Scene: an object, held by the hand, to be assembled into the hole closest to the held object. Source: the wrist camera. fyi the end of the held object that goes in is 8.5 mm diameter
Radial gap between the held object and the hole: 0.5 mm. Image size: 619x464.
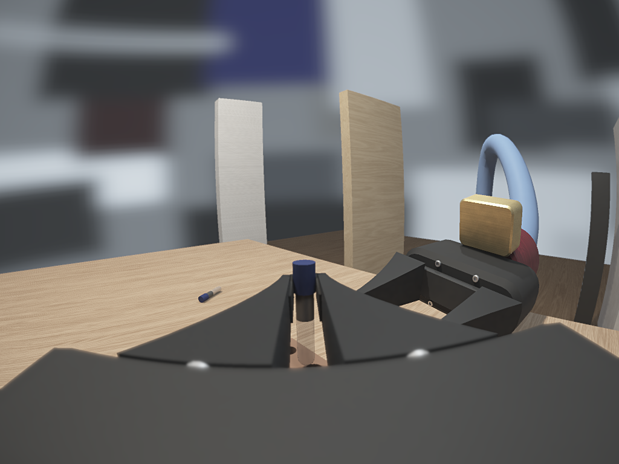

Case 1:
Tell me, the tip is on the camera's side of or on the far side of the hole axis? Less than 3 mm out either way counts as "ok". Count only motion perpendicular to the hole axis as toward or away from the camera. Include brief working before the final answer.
Tip at (306, 363), hole at (313, 369)
Gap along the axis ≈ 2.7 mm
Pushed straight in, it lands at (306, 368)
Its miss has a component of 1.1 px away from the camera
Scale that way ≈ 1.13 px/mm
Offset = 1.1 / 1.13 = 1.0 mm
Answer: ok
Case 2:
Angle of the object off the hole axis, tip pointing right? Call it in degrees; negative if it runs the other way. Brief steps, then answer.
Tip at (306, 363)
50 mm back along its center line: (304, 268)
If it were straight, that would be at (302, 269)
The difference has a component of 1.8 px right
At about 2.27 px/mm, that's 1.8 / 2.27 = 0.8 mm
Its top leans asin(0.8 / 50) = 1° that way, so its tip points left
Answer: -1
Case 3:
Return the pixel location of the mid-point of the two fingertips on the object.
(304, 285)
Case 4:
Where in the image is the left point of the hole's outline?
(304, 369)
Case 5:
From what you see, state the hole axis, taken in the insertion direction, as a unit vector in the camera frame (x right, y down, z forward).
[0.03, 0.99, 0.15]
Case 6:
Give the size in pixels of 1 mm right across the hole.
2.0
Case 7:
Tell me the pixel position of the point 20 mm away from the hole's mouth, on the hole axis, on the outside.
(312, 335)
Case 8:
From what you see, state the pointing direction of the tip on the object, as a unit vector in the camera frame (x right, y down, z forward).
[0.02, 0.99, 0.13]
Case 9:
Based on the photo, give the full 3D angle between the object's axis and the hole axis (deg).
1
